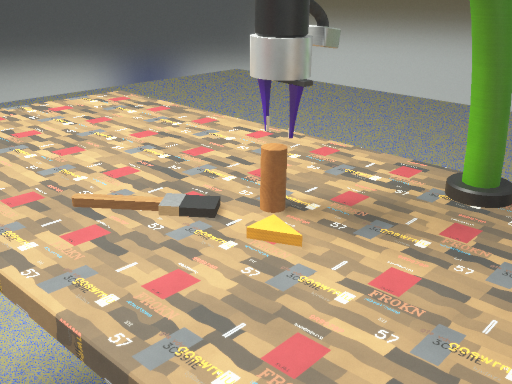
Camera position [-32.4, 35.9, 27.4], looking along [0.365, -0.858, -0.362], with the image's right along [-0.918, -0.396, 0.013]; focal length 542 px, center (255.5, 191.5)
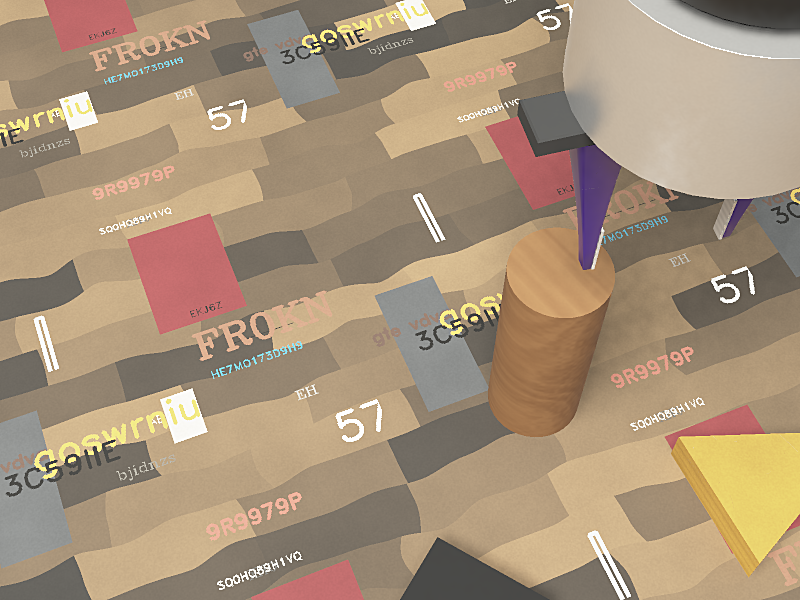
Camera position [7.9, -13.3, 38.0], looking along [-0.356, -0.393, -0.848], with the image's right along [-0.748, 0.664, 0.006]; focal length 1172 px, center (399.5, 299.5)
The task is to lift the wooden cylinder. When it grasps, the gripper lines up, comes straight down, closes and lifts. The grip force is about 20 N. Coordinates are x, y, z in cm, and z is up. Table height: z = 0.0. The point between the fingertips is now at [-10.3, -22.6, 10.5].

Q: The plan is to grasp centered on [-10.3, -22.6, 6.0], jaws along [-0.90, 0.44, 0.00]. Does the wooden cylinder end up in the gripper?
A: No
